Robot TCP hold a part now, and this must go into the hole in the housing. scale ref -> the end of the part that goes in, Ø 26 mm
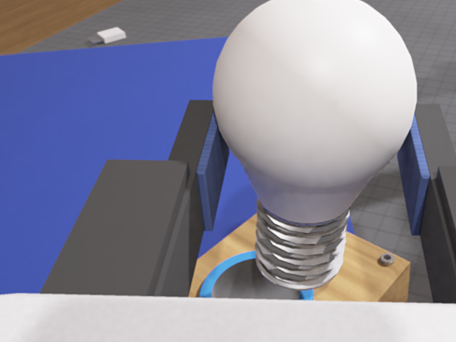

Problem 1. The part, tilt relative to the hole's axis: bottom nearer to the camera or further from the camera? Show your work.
If it were straight, the part would be seen about 46° from end-on
It's seen about 44° from end-on
Its back end leans 46 - 44 = 2° nearer to the camera, so its bottom points further from the camera
So: further

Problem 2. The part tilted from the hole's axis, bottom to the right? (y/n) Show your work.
Bottom at x=298, y=258
50 mm back along its center line: x=312, y=113
If it were straight, that would be at x=288, y=109
The difference has a component of 23.1 px to the right
At about 4.07 px/mm, that's 23.1 / 4.07 = 5.7 mm
Its back end leans asin(5.7 / 50) = 7° that way, so its bottom points to the left
So: no

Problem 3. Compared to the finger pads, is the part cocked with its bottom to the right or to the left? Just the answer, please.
left

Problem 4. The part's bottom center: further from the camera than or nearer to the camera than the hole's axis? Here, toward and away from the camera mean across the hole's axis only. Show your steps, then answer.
Bottom at x=298, y=258, hole at x=256, y=289
Gap along the axis ≈ 12.8 mm
Pushed straight in, it lands at x=300, y=289
Its miss has a component of 4.6 px nearer to the camera
Scale that way ≈ 2.51 px/mm
Offset = 4.6 / 2.51 = 1.8 mm
So: nearer

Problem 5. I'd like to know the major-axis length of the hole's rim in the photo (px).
90

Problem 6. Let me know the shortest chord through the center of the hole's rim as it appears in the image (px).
67

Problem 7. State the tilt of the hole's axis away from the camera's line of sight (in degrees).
43

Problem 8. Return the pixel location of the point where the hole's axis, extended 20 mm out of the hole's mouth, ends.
x=250, y=240

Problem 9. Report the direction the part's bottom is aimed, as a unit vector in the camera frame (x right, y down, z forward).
[-0.07, 0.84, 0.54]

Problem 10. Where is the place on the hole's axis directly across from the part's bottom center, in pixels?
x=252, y=259
